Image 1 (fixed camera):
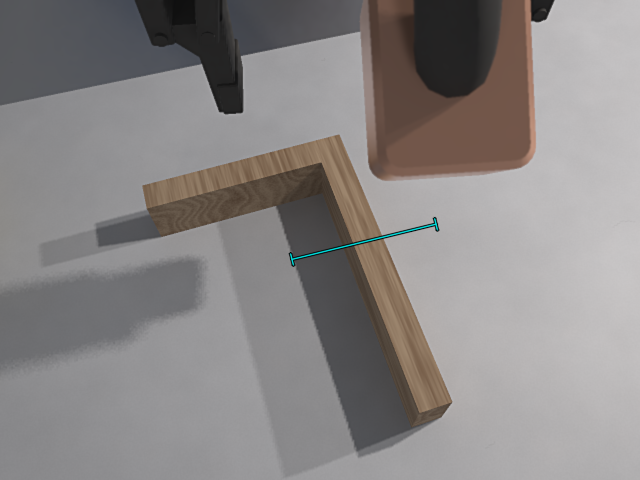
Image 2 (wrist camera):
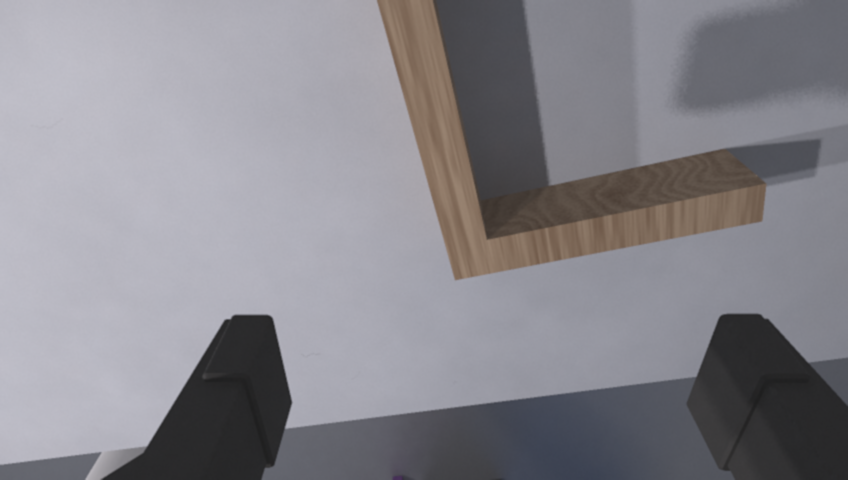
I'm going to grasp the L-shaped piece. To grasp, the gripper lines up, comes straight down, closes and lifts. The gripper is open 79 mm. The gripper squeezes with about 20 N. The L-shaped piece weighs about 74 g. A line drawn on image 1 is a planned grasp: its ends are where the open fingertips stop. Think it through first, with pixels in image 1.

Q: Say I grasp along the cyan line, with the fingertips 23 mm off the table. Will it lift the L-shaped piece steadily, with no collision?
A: Open fingertips: (291, 259) and (436, 224)
Way in: clear.
The fingers overlap it by 8 mm from their tips.
Width at the pads: 16 mm
Once gripped, the pads press on it head-on.
Weight: about 74 g
Center of mass: (318, 237), 26 mm horizontally from the middle of where it's gripped
The pads can hold that.
Answer: Yes
